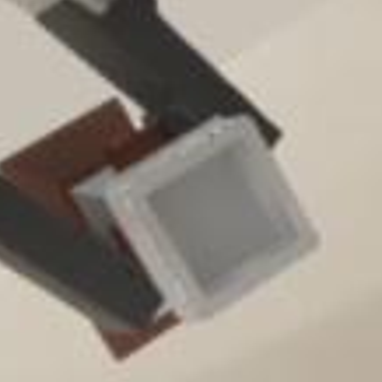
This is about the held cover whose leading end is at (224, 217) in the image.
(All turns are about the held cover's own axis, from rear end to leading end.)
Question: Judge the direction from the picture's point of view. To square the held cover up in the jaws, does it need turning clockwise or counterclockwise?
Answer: Counterclockwise
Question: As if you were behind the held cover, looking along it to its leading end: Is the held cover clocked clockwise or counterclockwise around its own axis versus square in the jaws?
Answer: Counterclockwise
